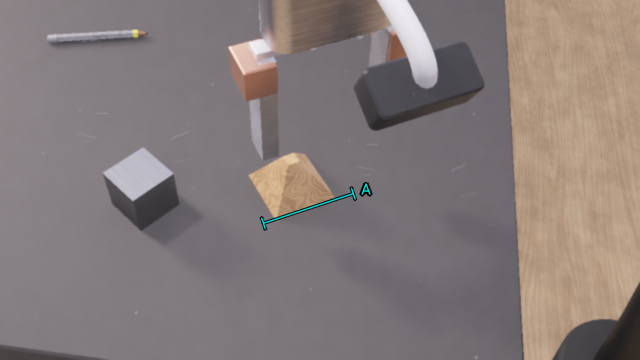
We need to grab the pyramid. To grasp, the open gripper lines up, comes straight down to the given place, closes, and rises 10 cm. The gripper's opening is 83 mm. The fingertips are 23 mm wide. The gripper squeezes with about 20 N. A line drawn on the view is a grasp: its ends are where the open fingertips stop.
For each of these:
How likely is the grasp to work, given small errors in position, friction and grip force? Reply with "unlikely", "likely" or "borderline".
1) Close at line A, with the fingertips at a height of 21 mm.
unlikely
